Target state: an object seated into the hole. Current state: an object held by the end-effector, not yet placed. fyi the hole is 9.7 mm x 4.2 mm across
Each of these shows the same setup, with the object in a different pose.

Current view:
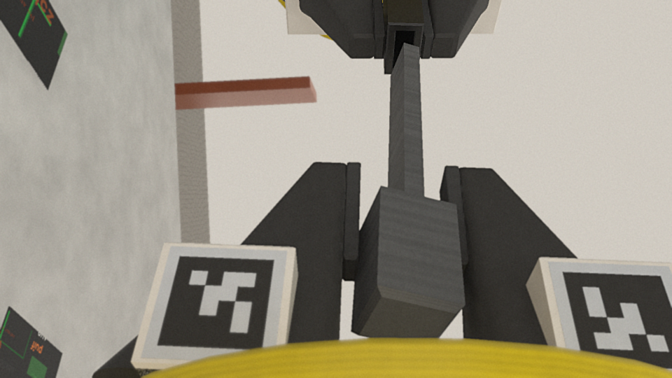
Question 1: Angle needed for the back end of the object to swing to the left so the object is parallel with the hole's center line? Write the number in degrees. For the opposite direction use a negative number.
-1.8
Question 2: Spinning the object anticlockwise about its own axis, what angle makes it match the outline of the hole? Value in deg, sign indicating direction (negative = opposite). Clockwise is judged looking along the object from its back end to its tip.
14.9
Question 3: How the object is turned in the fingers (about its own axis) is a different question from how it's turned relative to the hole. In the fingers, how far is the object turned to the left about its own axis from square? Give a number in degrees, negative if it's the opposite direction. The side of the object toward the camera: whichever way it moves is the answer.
-14.9

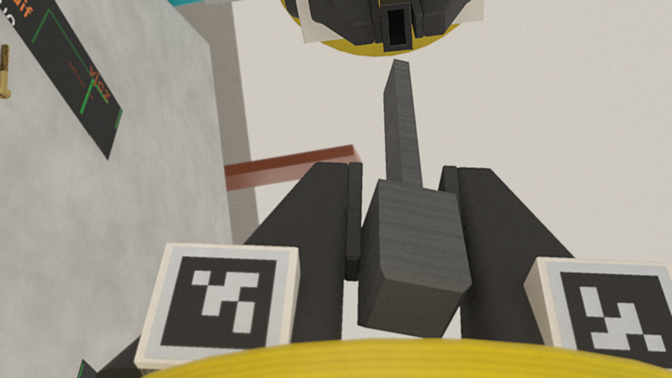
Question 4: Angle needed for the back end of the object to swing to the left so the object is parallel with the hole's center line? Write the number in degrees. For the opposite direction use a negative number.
0.0
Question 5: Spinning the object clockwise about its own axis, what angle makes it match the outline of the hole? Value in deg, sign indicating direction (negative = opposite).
-19.9
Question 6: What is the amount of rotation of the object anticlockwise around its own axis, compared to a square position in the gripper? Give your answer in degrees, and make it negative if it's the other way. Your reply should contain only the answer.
-11.9

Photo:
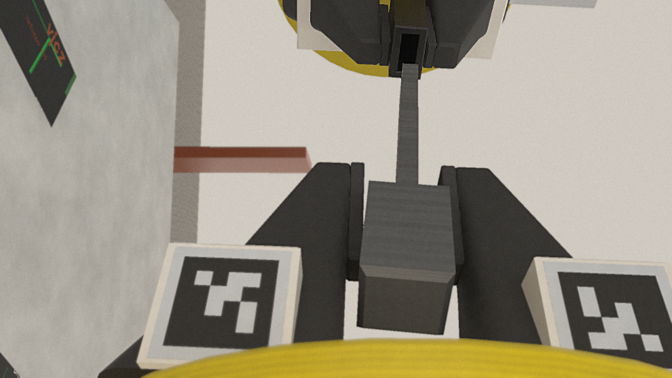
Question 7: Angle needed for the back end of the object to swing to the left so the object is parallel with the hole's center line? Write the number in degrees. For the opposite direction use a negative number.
-2.1
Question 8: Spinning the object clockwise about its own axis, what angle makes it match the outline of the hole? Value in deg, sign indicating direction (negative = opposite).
2.4
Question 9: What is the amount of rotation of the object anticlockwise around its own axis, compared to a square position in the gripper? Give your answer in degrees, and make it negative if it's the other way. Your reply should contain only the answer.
0.0

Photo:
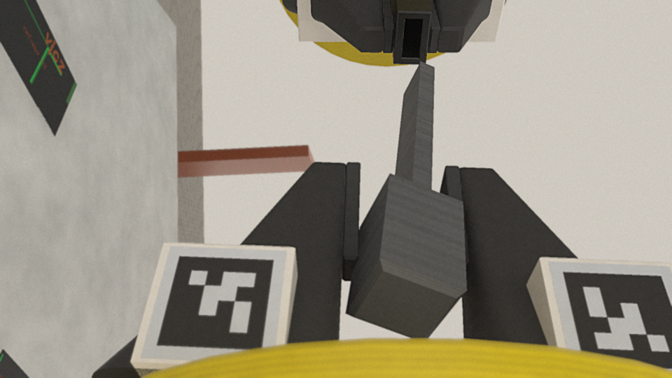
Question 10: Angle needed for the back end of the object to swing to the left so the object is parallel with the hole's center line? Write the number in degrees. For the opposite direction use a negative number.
-5.3
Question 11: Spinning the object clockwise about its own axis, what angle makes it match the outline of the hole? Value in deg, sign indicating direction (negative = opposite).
-19.9
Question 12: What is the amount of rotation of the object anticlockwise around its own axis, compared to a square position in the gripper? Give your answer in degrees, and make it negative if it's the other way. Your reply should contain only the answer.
-19.9
